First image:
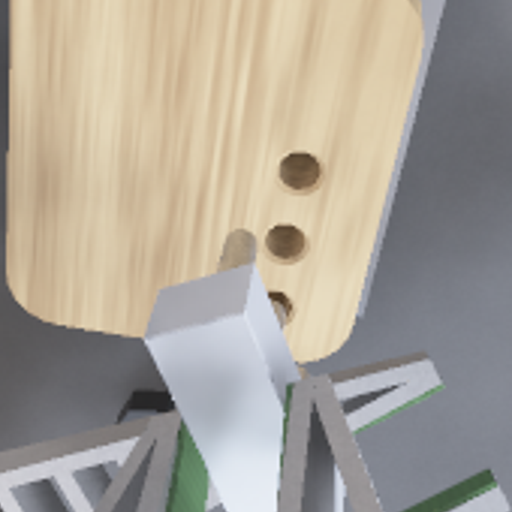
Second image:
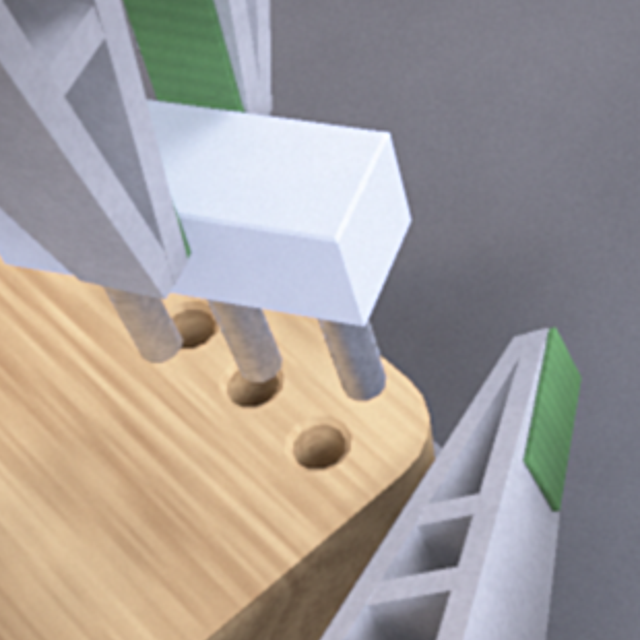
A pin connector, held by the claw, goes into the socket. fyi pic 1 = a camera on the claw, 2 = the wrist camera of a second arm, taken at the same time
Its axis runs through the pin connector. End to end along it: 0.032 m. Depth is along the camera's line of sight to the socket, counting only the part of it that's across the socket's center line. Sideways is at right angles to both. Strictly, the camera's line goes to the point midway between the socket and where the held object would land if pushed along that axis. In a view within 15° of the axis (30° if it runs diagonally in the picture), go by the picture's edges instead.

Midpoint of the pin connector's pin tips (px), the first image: (269, 313)
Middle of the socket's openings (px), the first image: (285, 244)
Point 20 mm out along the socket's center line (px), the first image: (277, 321)
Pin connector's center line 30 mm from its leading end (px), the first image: (248, 437)
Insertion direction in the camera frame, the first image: [0.12, -0.65, 0.75]
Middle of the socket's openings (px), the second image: (251, 382)
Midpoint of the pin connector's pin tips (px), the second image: (260, 364)
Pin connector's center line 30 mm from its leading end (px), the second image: (175, 169)
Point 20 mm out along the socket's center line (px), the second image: (213, 274)
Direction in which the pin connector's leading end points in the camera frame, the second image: [0.08, 0.59, 0.80]
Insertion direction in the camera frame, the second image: [0.01, 0.58, 0.81]
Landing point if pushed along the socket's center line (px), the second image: (277, 415)
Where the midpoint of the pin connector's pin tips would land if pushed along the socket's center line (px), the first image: (273, 275)
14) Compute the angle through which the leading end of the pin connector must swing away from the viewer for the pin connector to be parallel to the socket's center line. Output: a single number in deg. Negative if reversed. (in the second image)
2
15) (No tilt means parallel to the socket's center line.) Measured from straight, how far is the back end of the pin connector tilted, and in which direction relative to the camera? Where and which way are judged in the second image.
2°, away from the camera
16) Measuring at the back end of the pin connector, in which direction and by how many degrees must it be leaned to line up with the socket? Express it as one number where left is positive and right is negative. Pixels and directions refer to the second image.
-3°
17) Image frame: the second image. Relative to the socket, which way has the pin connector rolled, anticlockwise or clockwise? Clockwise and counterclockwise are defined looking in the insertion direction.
Anticlockwise
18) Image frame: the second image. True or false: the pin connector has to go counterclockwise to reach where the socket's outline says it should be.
False.
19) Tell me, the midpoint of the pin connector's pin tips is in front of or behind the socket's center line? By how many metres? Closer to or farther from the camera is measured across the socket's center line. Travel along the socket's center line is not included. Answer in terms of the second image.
In front, 0.0056 m
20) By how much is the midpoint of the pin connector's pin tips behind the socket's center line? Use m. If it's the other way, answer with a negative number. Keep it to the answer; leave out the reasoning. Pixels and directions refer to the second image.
-0.0056
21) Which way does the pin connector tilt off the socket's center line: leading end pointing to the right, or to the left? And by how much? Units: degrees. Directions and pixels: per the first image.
Right, 2 deg
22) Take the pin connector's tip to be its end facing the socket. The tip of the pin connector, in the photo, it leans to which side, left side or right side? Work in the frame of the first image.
right
